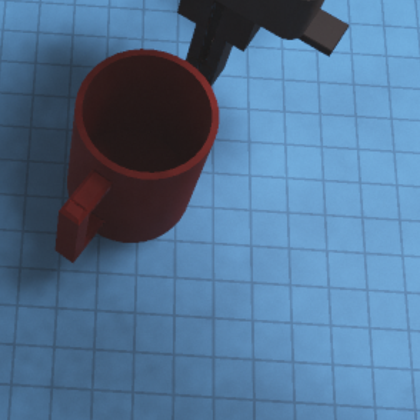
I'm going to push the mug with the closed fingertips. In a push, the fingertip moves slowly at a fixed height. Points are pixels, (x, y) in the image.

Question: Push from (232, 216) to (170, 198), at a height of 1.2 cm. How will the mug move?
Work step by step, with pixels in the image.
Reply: In the image, it goes mostly left.
The center of mass is at (129, 164). Projected to the push's height, it's at (124, 184).
The push's line passes through the center of mass.
Pushing left, through the center of mass, slides it with almost no turn.
Answer: It slides along with almost no turn.
